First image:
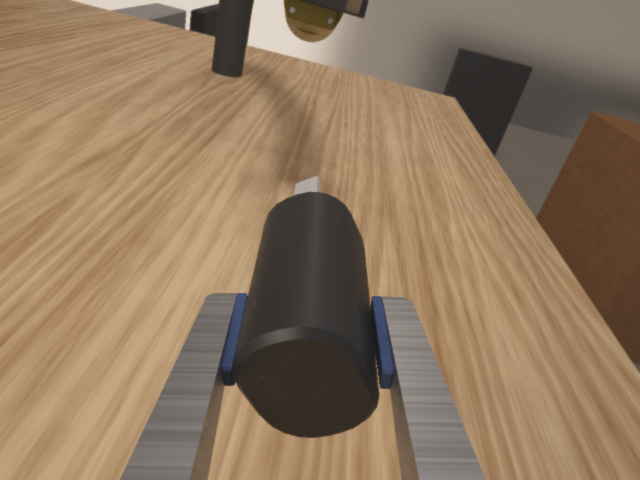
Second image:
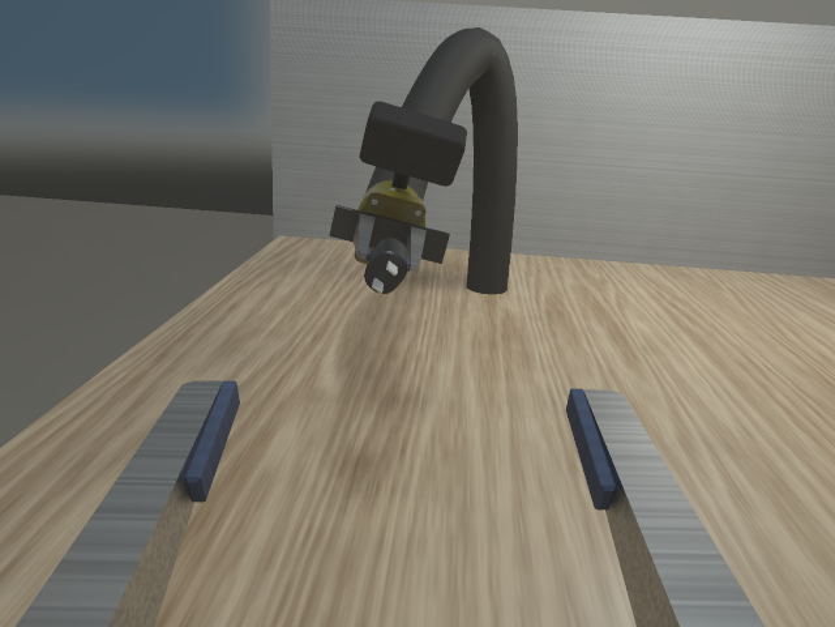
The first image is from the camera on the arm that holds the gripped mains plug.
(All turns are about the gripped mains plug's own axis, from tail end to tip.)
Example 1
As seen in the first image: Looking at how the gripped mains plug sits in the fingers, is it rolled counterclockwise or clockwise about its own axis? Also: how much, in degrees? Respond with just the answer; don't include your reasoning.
25° counterclockwise

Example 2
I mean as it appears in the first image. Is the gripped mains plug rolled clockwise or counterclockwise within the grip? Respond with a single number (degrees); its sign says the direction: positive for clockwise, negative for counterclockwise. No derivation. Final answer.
-25
